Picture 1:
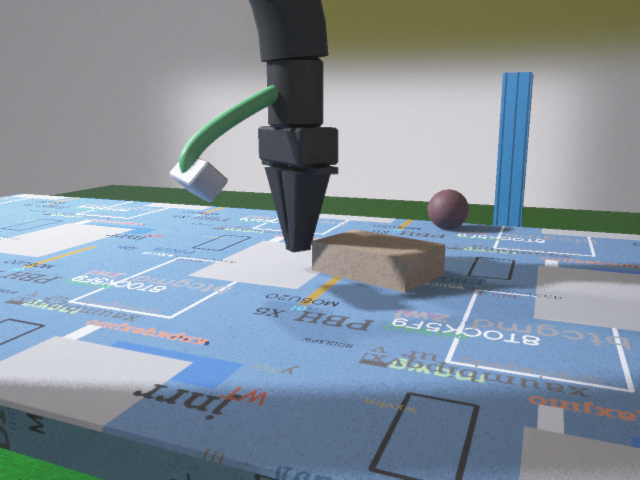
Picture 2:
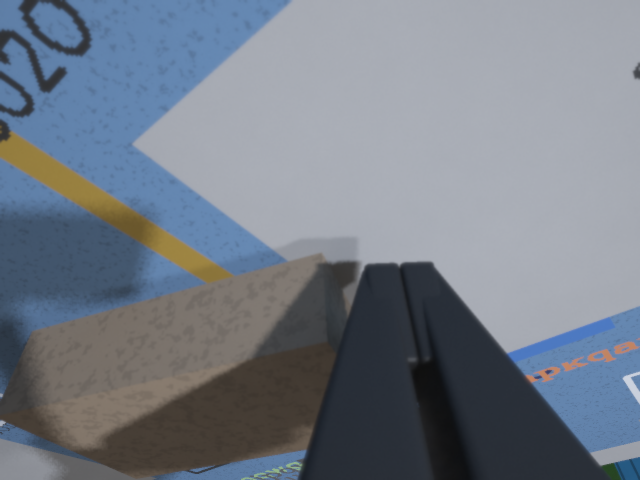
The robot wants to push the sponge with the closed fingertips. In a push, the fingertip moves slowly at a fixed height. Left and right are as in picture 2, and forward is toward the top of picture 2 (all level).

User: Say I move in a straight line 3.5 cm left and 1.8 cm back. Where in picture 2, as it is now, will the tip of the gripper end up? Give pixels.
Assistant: (256, 332)

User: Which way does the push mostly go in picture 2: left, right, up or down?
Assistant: left

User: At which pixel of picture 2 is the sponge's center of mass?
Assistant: (214, 383)

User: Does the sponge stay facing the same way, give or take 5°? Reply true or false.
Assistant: false
